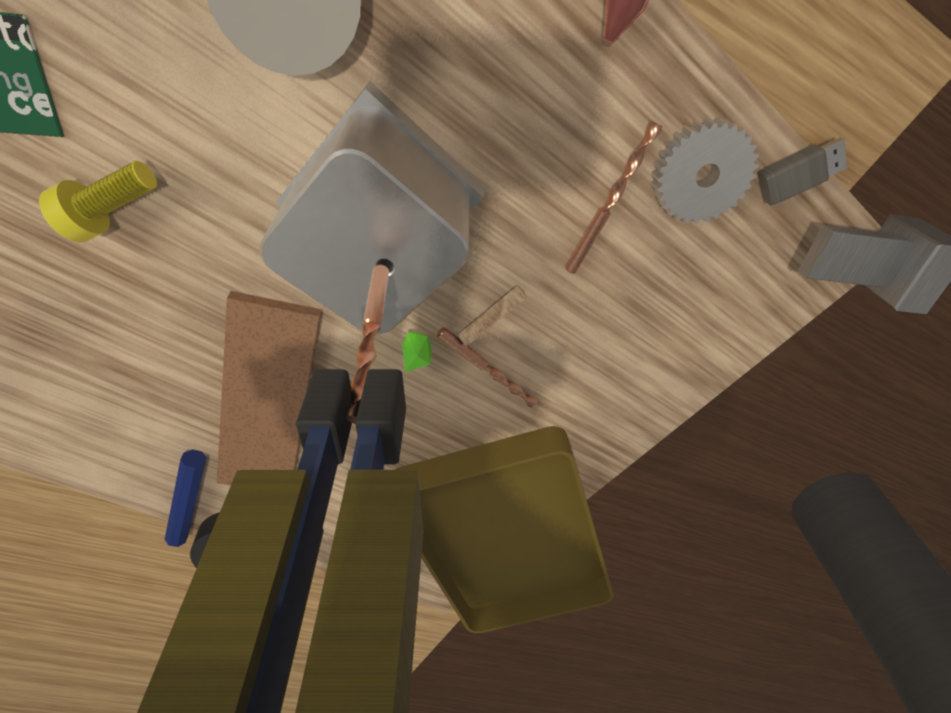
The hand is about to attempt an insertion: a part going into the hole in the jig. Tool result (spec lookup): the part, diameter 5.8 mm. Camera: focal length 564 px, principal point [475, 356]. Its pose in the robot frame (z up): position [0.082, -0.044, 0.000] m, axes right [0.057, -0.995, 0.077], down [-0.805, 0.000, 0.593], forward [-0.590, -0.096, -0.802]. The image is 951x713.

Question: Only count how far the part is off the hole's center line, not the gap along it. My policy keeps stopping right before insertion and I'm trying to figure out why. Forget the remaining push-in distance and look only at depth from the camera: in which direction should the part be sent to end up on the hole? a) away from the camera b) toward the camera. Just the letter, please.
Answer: a

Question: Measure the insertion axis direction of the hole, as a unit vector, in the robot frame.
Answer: [0.08, -0.07, -0.99]

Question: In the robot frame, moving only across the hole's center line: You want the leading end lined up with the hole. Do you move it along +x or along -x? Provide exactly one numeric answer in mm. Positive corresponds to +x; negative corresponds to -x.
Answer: -3.1

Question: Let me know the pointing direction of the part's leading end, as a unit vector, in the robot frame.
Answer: [0.08, -0.04, -1.00]

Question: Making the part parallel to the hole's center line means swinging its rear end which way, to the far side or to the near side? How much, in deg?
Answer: far side, 1°

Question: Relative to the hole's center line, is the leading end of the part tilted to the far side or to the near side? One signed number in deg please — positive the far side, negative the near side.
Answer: 1

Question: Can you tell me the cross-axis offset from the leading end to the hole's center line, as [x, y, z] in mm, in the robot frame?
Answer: [-3.1, -0.2, -0.2]

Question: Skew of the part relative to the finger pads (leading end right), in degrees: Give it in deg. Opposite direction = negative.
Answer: -2

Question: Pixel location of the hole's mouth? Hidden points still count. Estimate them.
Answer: [384, 267]

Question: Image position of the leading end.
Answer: [381, 271]

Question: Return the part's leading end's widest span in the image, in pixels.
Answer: 13 px

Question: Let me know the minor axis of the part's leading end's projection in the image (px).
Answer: 11 px

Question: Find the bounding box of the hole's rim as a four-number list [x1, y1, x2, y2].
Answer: [375, 259, 393, 274]

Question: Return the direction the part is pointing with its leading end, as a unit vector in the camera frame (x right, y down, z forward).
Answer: [-0.03, -0.65, 0.76]

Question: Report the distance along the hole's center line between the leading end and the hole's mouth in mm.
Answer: 7.4 mm

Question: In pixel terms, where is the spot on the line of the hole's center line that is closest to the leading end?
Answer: [382, 278]

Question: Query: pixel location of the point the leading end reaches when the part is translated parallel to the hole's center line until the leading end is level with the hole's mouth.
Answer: [383, 260]

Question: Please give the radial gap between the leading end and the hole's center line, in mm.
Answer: 3.1 mm
